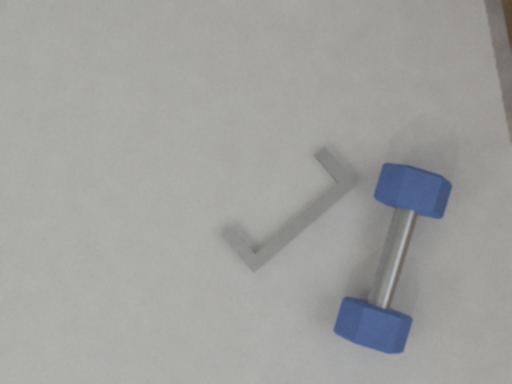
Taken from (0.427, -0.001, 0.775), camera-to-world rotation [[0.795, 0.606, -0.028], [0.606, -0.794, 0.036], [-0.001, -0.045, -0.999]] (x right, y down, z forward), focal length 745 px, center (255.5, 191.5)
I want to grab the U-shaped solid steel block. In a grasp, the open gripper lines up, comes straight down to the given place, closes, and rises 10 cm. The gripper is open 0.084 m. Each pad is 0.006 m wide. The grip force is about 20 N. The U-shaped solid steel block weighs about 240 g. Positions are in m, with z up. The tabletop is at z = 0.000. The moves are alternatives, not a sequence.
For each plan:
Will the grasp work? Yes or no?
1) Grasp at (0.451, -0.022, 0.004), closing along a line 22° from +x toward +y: No
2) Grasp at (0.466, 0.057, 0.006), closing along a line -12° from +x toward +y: Yes
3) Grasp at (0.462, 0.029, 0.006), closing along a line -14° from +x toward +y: Yes
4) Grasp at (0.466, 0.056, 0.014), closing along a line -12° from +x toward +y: No
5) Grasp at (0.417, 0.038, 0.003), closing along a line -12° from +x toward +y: No
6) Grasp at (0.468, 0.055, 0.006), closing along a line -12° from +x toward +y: Yes
